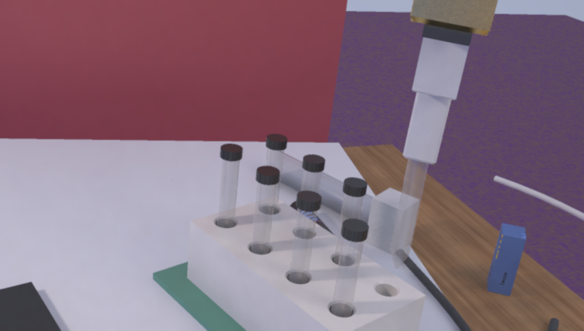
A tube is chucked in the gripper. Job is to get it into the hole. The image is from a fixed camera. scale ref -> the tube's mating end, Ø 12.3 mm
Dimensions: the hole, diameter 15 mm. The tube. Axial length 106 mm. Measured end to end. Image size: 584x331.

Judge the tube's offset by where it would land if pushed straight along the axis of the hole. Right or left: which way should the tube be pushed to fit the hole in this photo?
It should be pushed to the left.
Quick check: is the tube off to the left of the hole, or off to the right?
It's off to the right.
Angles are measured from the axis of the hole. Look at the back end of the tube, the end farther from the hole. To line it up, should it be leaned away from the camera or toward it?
Toward it
